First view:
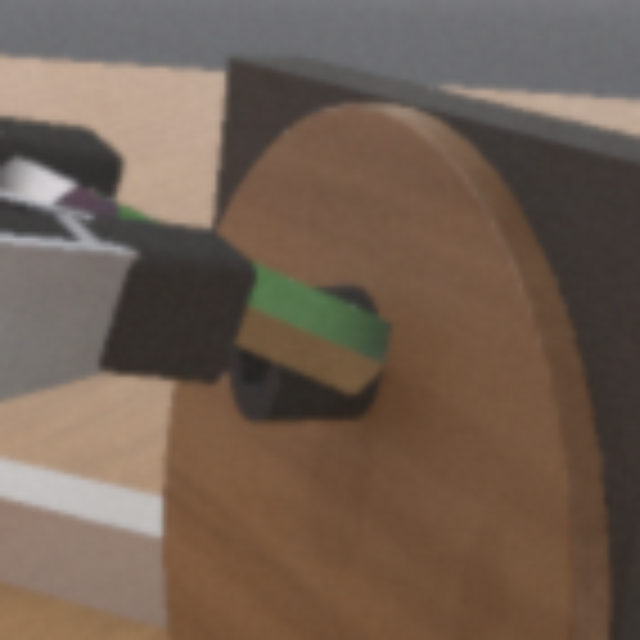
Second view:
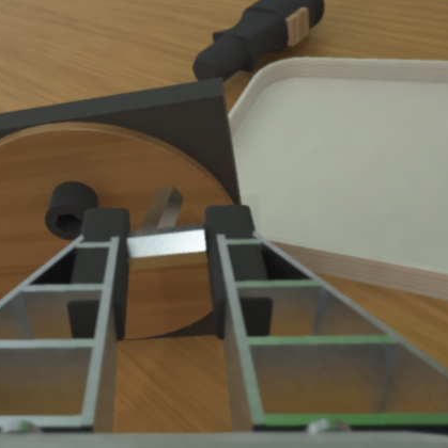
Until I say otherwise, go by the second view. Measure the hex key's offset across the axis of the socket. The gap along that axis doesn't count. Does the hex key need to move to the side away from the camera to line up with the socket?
Yes
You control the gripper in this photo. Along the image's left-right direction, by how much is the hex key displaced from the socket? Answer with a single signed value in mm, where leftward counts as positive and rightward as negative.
-26.2 mm
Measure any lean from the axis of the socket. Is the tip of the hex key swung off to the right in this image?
Yes.
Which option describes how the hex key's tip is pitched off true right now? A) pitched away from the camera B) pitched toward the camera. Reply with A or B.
A
